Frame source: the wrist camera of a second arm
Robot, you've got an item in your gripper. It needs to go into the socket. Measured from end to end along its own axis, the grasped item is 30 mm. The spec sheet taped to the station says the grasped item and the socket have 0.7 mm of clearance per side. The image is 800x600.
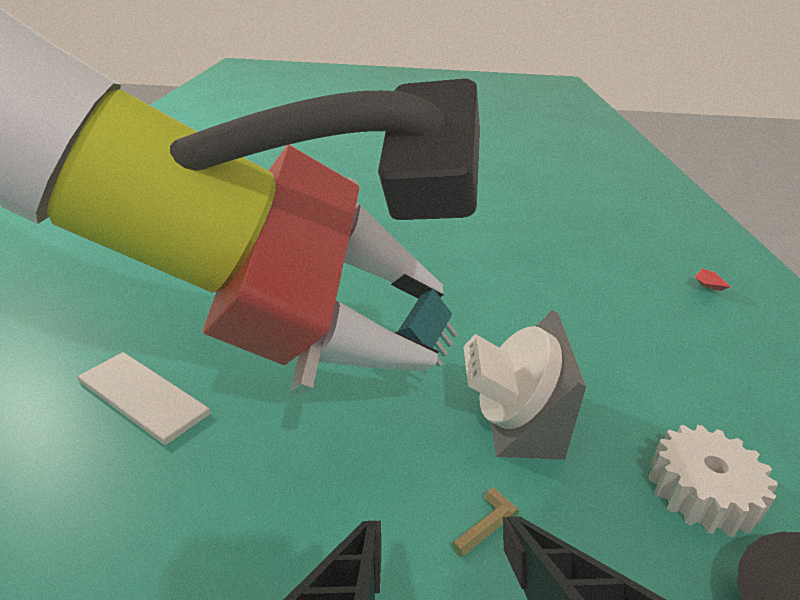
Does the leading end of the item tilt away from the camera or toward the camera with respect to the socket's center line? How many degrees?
Away, 3°

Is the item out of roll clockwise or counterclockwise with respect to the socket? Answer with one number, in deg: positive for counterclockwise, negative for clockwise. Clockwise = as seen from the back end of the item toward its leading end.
-22

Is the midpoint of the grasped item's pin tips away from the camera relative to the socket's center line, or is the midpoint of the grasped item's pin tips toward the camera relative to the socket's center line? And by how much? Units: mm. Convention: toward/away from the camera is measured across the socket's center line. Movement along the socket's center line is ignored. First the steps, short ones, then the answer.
Leading end at (447, 349), socket at (472, 359)
Gap along the axis ≈ 13.7 mm
Pushed straight in, it lands at (467, 360)
Its miss has a component of 3.3 px away from the camera
Scale that way ≈ 0.78 px/mm
Offset = 3.3 / 0.78 = 4.2 mm
Answer: Away, 4.2 mm

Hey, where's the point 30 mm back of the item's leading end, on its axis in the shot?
(416, 310)

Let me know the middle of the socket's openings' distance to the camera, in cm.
31.9 cm

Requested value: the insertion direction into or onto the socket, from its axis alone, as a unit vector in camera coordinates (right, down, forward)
[0.83, 0.48, 0.29]

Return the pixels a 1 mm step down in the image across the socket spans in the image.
1.8

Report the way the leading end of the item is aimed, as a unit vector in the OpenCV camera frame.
[0.59, 0.75, 0.31]
